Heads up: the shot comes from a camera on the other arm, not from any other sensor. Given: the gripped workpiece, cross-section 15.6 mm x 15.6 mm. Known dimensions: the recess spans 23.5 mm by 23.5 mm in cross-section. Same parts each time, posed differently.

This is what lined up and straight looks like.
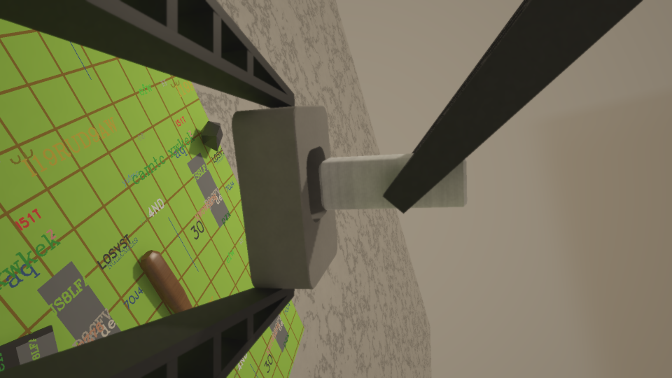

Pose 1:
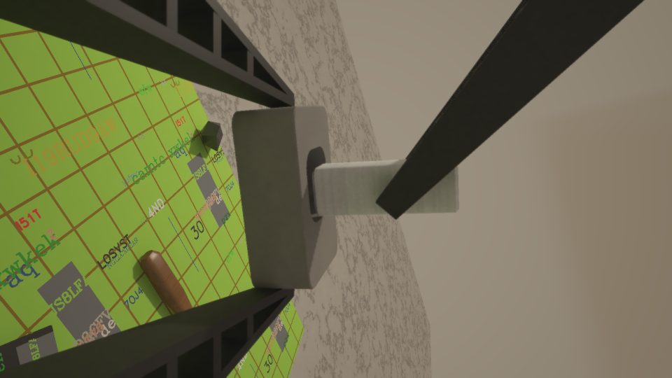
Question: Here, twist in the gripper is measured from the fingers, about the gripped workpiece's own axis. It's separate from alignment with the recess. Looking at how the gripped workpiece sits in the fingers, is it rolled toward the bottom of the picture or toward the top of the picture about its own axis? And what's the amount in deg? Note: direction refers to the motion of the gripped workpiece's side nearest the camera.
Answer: 0°
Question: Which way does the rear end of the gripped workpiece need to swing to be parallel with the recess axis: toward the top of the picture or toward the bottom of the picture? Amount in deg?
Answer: 0°
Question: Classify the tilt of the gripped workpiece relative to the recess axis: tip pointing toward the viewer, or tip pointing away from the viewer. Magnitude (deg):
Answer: 0°
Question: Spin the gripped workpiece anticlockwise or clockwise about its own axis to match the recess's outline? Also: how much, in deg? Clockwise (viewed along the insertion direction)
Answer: 0°
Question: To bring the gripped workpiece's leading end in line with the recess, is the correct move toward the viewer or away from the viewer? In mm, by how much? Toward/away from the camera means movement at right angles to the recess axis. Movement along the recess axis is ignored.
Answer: 0 mm
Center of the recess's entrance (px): [318, 183]

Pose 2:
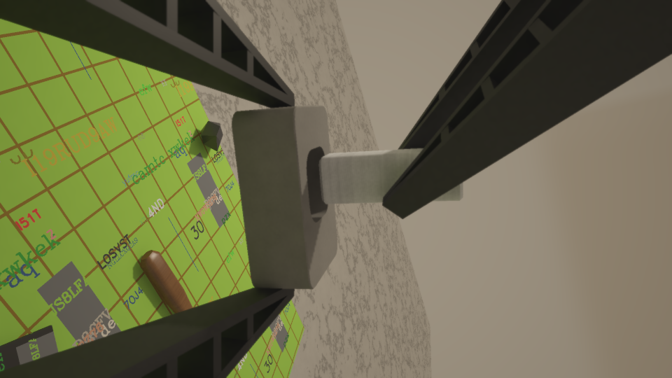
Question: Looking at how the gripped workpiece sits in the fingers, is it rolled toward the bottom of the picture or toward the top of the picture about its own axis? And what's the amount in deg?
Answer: 21° up
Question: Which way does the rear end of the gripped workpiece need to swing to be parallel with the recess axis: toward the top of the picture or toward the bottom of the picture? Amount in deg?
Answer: 0°
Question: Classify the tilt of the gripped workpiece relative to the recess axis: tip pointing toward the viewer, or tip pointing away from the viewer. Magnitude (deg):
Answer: 0°
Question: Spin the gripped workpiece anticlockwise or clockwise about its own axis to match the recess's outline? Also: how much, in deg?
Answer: 0°
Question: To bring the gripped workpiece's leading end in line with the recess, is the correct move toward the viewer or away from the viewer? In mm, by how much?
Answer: 3 mm toward
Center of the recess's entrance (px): [318, 183]
